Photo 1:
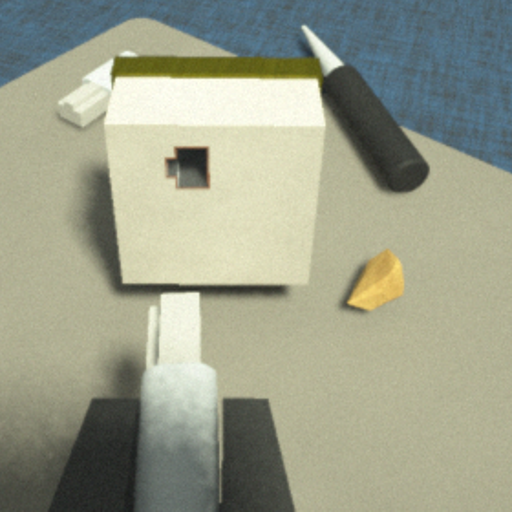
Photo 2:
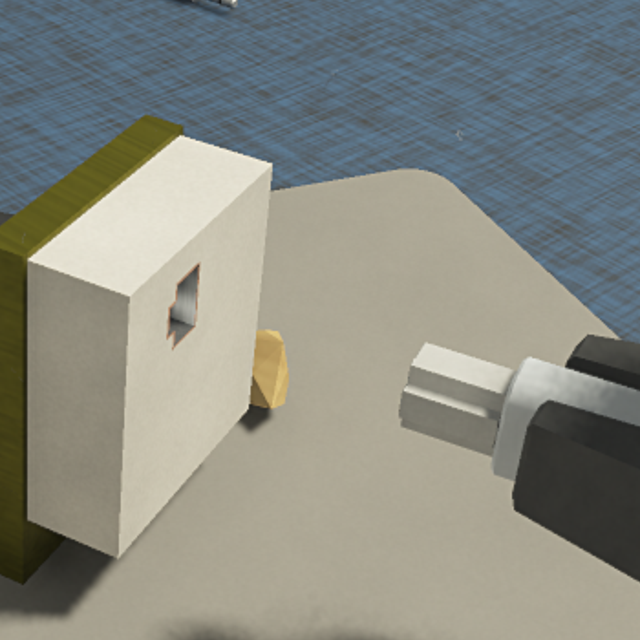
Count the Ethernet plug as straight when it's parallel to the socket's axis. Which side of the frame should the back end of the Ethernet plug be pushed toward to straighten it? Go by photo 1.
Left
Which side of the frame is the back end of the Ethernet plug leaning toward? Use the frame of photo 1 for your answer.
Right
